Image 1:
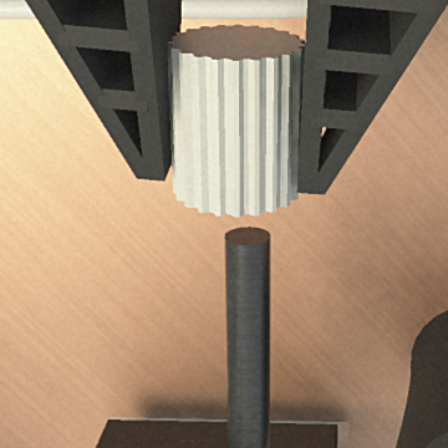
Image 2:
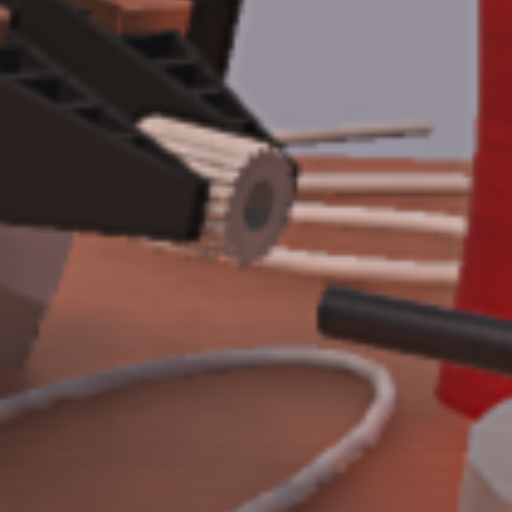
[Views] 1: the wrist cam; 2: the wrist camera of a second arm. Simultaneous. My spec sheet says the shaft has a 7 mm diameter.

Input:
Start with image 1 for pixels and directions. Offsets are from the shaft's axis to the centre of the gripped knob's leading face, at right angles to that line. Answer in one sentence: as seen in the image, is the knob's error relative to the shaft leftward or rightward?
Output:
Its error is leftward.
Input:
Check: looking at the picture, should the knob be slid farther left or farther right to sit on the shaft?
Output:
Farther right
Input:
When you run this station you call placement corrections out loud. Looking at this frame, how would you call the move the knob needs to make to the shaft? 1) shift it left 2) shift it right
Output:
2
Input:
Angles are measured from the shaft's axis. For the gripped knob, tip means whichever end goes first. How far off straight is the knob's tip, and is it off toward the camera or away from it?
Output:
5°, away from the camera
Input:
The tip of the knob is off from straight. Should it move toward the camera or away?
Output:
toward
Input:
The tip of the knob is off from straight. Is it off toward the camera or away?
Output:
away
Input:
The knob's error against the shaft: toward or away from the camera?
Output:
Toward
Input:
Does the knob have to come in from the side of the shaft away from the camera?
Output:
No
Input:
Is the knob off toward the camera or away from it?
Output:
toward
